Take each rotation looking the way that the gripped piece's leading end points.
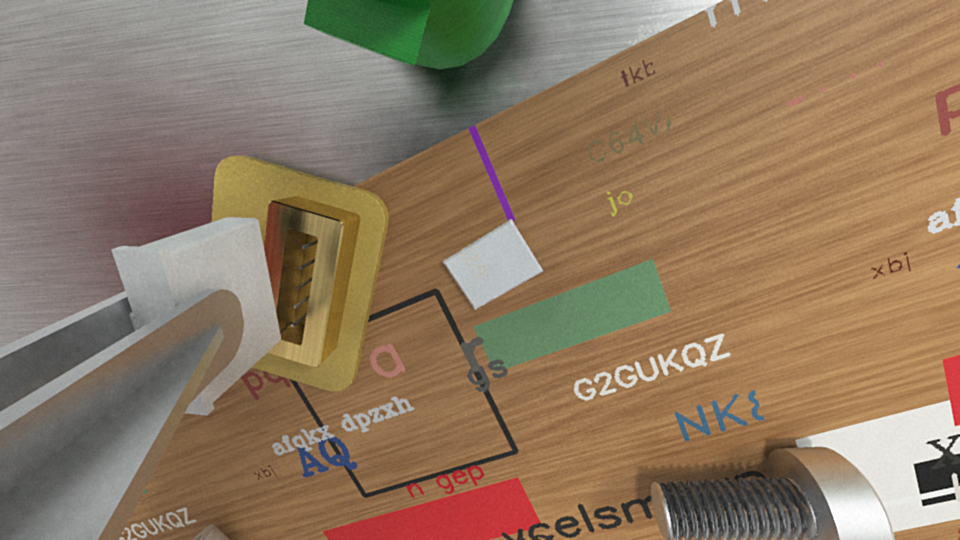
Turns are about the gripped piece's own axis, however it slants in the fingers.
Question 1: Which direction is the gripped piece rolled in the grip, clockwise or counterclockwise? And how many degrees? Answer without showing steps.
Counterclockwise, 2°

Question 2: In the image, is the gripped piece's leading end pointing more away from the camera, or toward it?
Away
